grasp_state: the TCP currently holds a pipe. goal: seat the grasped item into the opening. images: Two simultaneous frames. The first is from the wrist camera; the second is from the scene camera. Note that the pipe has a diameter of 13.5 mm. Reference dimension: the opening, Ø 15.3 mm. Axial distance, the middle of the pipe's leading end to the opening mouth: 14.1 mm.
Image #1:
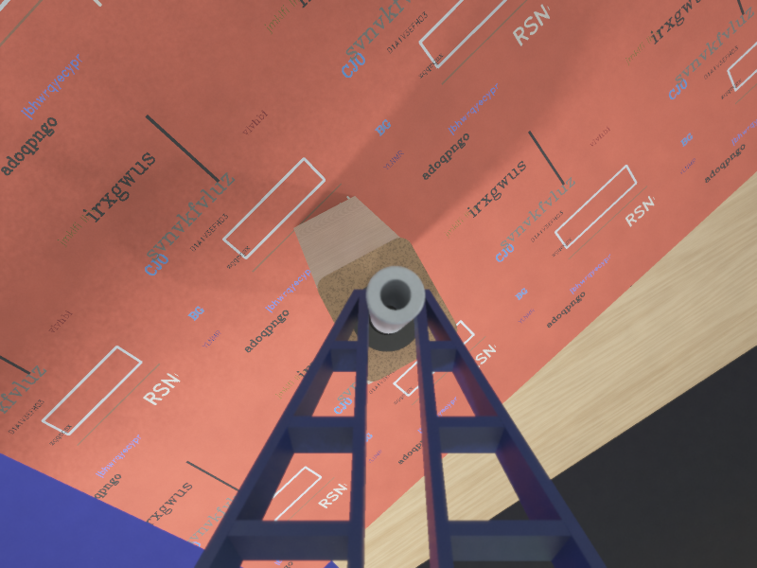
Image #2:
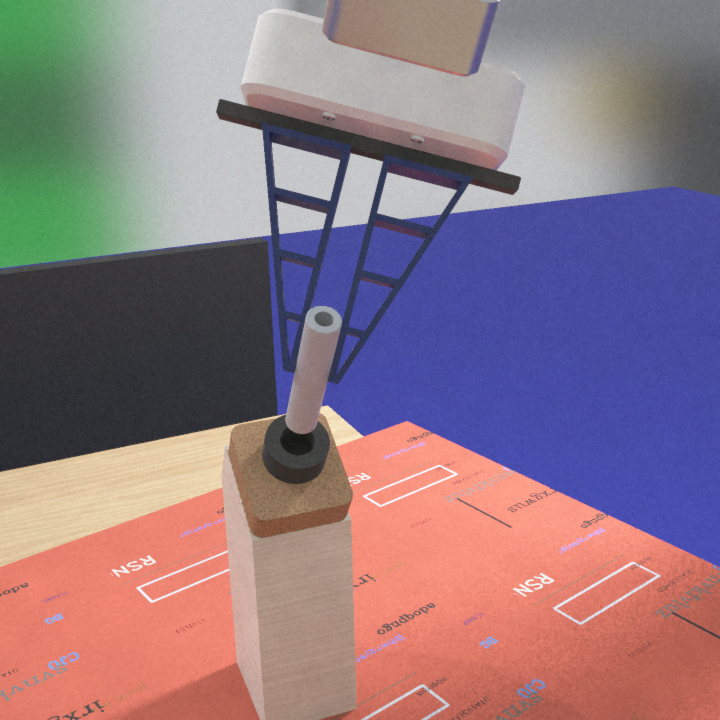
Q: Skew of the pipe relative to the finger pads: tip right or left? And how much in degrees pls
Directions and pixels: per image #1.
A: 0°

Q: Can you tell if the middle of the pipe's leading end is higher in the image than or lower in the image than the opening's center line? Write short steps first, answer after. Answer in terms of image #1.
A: Tip at (388, 315), opening at (387, 315)
Gap along the axis ≈ 14.1 mm
Pushed straight in, it lands at (387, 317)
Its miss has a component of 1.8 px down in the image
Scale that way ≈ 2.53 px/mm
Offset = 1.8 / 2.53 = 0.7 mm
Final answer: Lower
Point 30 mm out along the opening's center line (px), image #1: (388, 309)
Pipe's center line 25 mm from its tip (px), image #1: (390, 309)
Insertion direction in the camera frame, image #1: [0.00, 0.13, 0.99]
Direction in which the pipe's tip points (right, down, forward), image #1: [0.00, 0.13, 0.99]
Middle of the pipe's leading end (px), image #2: (301, 420)
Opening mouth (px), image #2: (297, 440)
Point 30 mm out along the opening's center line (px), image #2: (306, 400)
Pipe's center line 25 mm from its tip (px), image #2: (309, 385)
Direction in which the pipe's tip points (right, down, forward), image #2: [-0.18, 0.61, 0.77]
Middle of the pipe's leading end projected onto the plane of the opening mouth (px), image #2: (297, 438)

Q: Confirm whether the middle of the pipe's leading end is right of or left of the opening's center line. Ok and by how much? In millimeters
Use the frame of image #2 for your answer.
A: 0.4 mm left
